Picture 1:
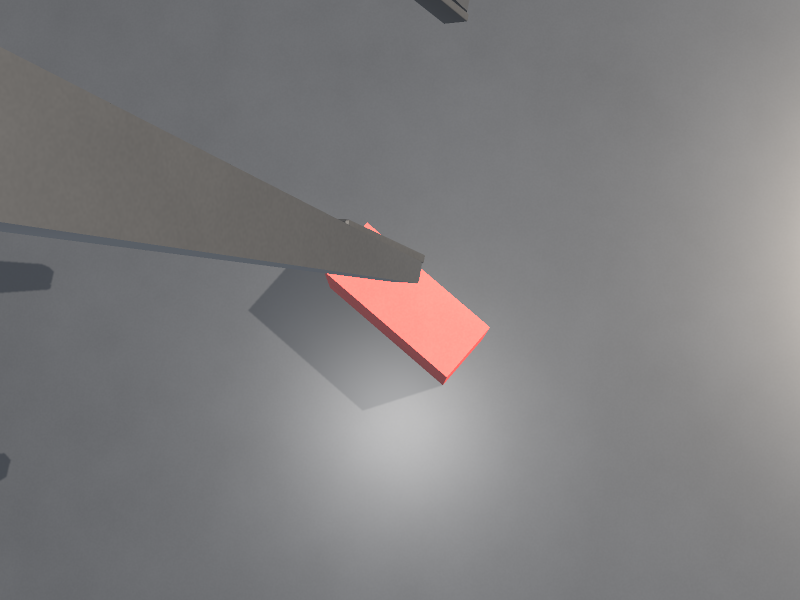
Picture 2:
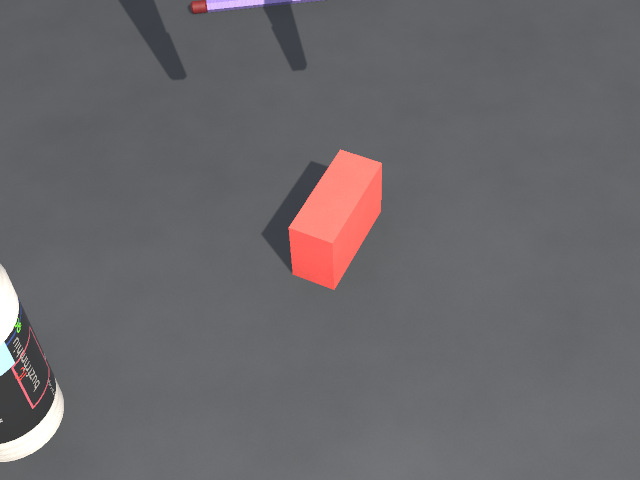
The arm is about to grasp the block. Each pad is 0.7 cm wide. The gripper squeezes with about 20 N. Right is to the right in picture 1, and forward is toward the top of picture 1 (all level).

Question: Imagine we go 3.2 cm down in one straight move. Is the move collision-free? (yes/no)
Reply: yes
